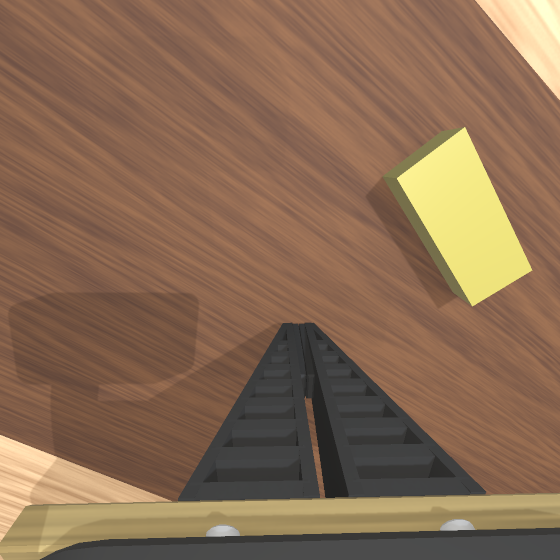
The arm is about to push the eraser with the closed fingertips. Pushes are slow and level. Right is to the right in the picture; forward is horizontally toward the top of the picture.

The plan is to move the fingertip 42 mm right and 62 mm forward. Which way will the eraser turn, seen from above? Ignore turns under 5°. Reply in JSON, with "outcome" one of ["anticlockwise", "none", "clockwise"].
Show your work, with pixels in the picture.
The push goes from [298, 332] to [441, 154].
In the picture, it goes mostly up.
The center of mass is at [457, 223].
The push's line passes left of the center of mass.
Pushing up, left of the center of mass, turns it clockwise.
Answer: {"outcome": "clockwise"}

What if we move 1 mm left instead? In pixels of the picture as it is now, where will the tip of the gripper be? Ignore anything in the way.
[296, 332]

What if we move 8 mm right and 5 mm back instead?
[317, 343]

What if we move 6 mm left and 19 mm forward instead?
[281, 288]
